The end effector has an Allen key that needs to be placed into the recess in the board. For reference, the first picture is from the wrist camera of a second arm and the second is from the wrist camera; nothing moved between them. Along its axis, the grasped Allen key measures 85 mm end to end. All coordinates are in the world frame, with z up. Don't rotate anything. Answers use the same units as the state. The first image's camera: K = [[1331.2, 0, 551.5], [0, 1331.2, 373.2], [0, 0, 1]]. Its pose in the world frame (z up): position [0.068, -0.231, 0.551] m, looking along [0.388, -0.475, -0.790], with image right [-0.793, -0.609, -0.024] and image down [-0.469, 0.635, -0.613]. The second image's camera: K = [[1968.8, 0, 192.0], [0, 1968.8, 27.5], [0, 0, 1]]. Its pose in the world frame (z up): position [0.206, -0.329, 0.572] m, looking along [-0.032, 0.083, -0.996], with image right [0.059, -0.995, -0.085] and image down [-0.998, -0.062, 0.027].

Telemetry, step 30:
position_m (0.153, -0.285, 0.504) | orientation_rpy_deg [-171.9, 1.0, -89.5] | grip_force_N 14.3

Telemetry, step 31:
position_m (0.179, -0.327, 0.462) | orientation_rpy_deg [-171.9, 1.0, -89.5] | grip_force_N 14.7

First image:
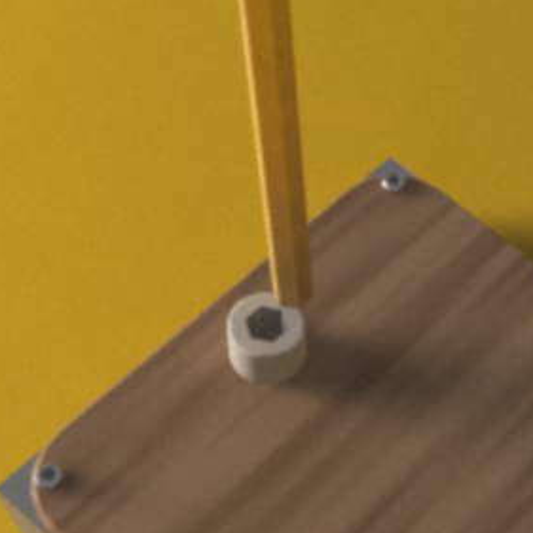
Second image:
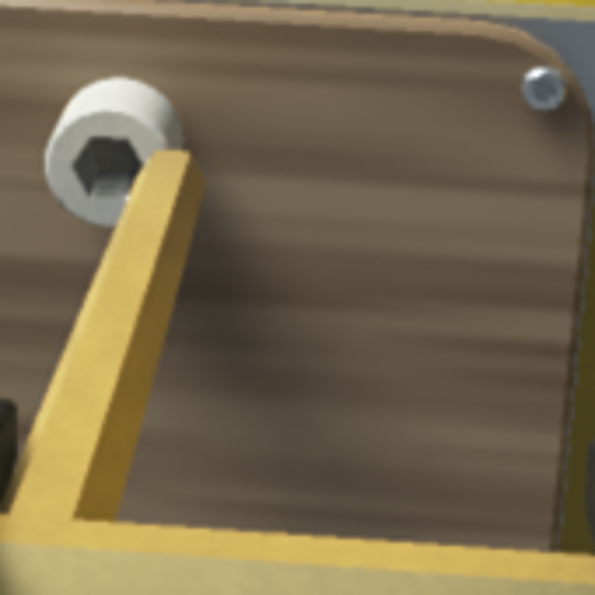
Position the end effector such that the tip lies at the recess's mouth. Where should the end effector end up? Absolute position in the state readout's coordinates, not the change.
(0.179, -0.321, 0.460)

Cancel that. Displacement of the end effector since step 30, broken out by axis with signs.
(0.026, -0.042, -0.042)
